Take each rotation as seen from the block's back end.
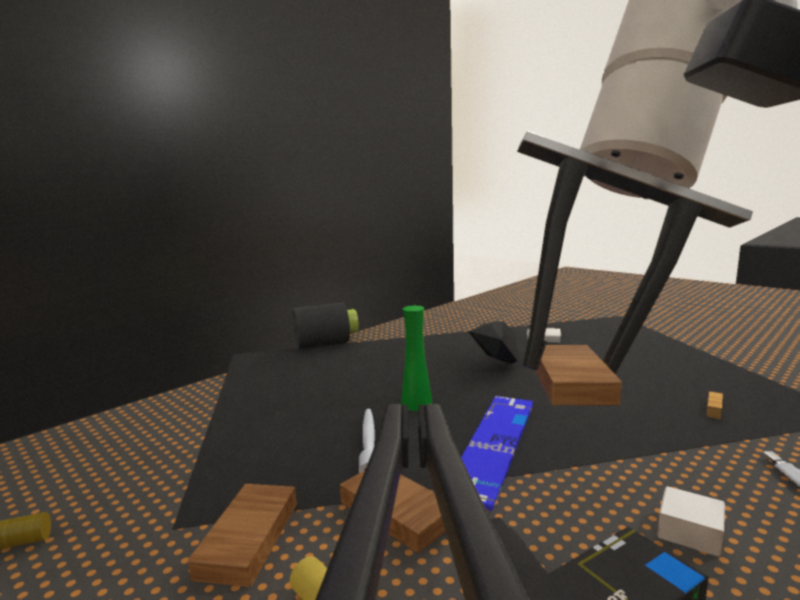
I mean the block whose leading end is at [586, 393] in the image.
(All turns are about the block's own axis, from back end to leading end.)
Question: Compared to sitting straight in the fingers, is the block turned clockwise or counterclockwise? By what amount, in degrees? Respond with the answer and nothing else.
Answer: 21 degrees clockwise
